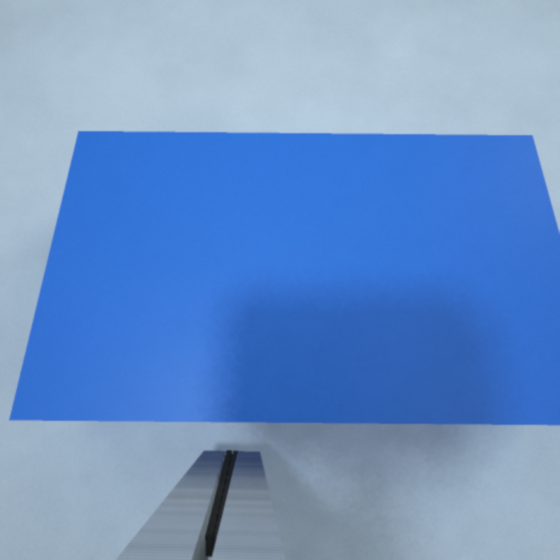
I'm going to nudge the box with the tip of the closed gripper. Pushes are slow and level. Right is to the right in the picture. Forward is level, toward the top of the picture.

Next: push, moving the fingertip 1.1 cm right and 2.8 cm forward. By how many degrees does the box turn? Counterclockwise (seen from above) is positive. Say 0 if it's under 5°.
0

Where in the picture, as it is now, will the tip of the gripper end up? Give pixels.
(273, 355)

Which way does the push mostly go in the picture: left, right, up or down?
up

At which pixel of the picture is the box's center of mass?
(303, 278)

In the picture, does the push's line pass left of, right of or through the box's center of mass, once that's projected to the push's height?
Through it

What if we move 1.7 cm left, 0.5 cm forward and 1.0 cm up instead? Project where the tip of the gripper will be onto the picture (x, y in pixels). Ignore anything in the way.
(162, 442)
